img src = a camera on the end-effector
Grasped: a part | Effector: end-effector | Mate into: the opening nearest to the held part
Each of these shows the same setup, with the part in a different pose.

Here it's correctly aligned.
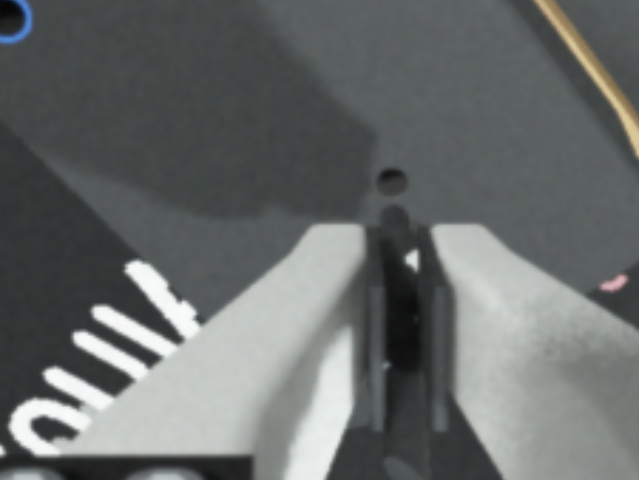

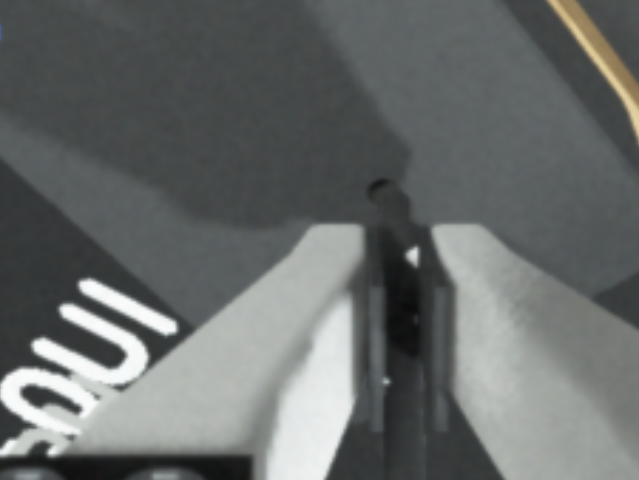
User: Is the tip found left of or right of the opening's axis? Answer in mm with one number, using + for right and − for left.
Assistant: +1.6
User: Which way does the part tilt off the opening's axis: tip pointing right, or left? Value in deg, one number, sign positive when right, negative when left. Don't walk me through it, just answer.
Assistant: 0

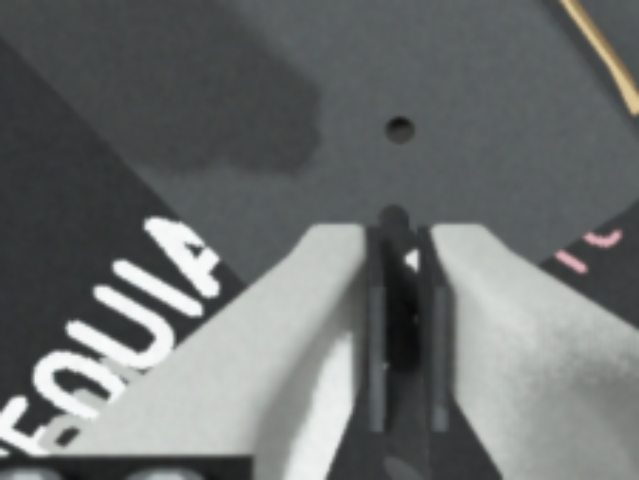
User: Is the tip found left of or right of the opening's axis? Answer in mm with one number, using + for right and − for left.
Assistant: -1.9
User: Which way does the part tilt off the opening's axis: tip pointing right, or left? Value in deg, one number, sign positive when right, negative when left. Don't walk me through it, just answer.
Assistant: 0

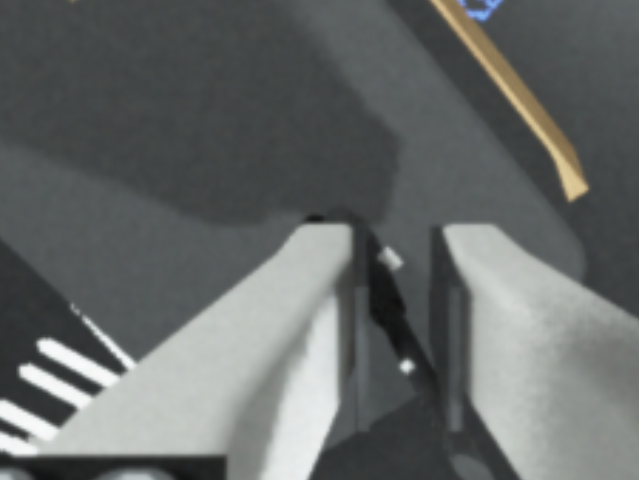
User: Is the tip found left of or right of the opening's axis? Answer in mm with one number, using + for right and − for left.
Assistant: +3.6
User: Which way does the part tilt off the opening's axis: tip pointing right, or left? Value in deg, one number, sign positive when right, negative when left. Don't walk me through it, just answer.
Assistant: -16

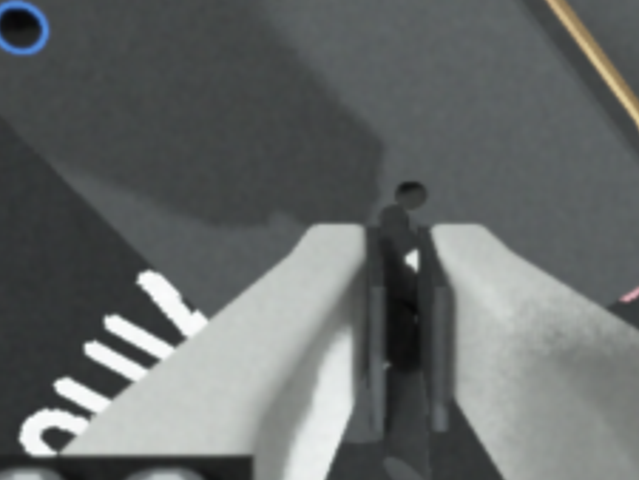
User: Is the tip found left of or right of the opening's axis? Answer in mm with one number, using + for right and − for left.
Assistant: -3.0
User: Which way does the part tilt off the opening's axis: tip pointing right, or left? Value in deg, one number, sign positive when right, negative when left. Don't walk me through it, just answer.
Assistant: 0
